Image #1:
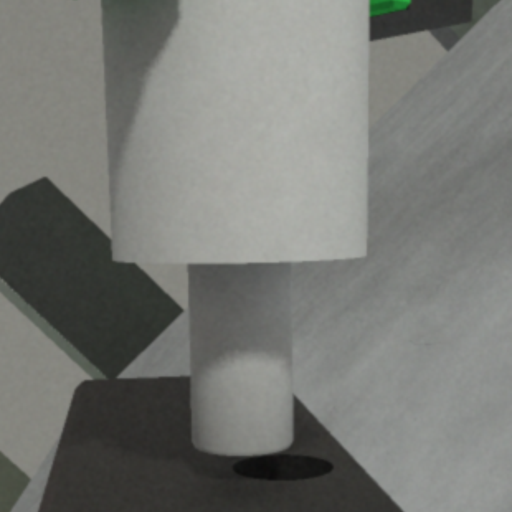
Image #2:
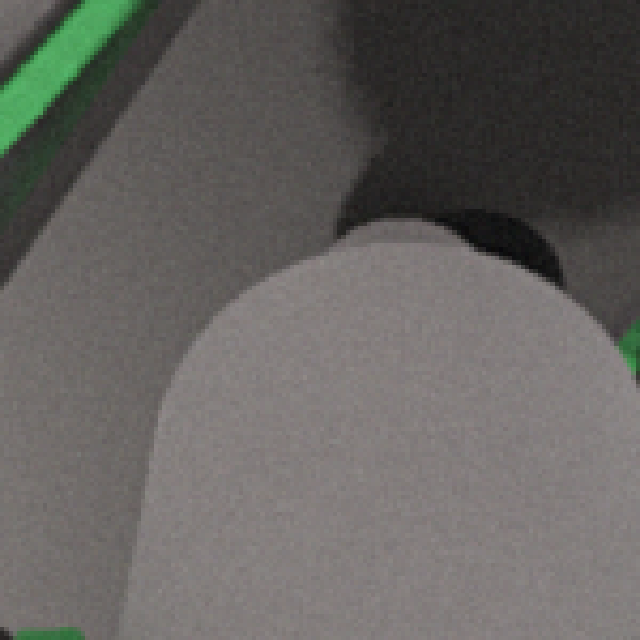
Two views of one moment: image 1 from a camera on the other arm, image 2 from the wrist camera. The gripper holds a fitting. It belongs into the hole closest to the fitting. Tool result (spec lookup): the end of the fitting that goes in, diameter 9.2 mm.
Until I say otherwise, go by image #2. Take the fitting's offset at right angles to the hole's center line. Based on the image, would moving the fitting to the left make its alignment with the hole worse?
Yes
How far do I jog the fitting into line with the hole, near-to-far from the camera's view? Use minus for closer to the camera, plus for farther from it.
+1.2 mm
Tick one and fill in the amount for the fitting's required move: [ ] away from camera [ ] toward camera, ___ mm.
Away from camera, 1.2 mm
